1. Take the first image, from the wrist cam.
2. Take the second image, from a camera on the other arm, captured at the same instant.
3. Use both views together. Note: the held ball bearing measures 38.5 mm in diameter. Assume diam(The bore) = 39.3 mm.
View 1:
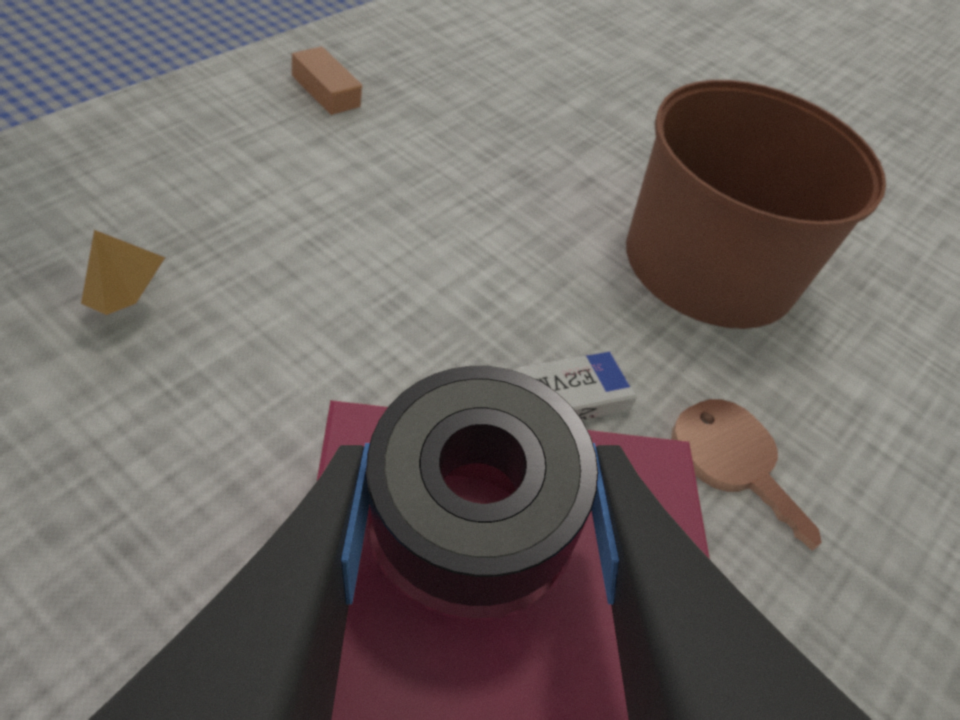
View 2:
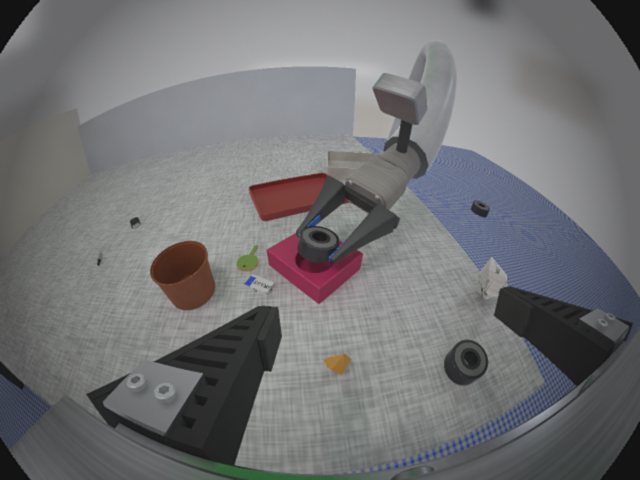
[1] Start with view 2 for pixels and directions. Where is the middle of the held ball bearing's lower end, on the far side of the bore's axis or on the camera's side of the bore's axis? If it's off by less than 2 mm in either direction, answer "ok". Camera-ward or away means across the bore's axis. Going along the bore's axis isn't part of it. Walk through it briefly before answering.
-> View 2: leading end at [316, 249], bore at [314, 258]
View 1: leading end at [477, 500], bore at [471, 518]
Let g be the gap along the axis, d the offset away from view 2's camera, and s the offset to the right in view 2
s ≈ 2.0 mm
In view 2 it looks 8.7 mm out along the axis: 0.74 g + 0.67 d = 8.7
In view 1 it looks 3.5 mm out along the axis: 0.52 g - 0.46 d - 0.72 s = 3.5
Solving: g = 10.6 mm, d = 1.3 mm
Answer: ok
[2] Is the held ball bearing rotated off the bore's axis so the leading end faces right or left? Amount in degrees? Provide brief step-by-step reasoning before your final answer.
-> Leading end at [316, 249]
10 mm back along its center line: [318, 241]
If it were straight, that would be at [316, 241]
The difference has a component of 1.8 px right
At about 1.05 px/mm, that's 1.8 / 1.05 = 1.7 mm
Its top leans asin(1.7 / 10) = 10° that way, so its leading end points left
Answer: Left, 10 deg
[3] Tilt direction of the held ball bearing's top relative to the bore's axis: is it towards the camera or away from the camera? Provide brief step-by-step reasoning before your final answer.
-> Leading end at [316, 249]
10 mm back along its center line: [318, 241]
If it were straight, that would be at [316, 241]
The difference has a component of 0.2 px away from the camera
At about 0.64 px/mm, that's 0.2 / 0.64 = 0.3 mm
Its top leans asin(0.3 / 10) = 2° that way, so its leading end points towards the camera
Answer: Away
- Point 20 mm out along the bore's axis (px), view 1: [489, 461]
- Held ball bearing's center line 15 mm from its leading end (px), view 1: [482, 463]
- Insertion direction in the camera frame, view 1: [-0.17, 0.64, 0.75]
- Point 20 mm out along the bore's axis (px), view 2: [314, 242]
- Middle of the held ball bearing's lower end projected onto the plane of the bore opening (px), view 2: [316, 257]
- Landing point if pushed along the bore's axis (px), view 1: [468, 529]
